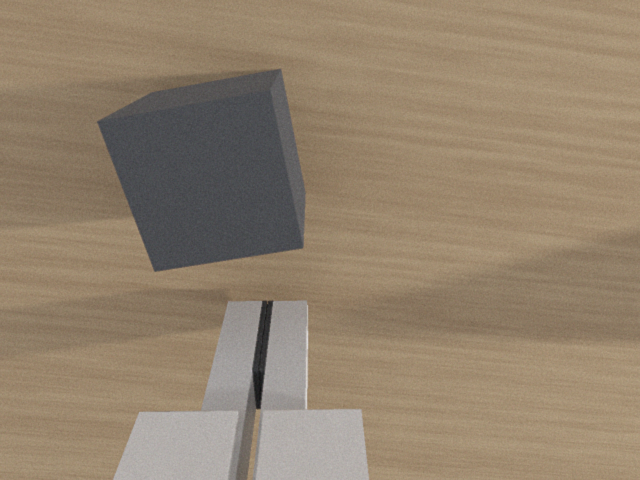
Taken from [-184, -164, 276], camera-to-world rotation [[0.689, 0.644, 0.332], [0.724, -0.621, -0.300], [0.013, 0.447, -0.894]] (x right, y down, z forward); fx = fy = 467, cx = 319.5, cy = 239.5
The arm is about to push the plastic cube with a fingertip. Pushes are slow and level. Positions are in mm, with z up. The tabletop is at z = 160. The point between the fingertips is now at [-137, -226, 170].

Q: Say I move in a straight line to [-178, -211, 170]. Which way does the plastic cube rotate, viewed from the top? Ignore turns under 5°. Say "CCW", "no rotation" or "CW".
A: CW

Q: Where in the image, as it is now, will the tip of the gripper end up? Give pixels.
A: [190, 179]

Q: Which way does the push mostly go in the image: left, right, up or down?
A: up

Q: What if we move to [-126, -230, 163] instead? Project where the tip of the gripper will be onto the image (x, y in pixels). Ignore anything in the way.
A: [287, 332]

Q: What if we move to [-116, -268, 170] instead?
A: [226, 431]
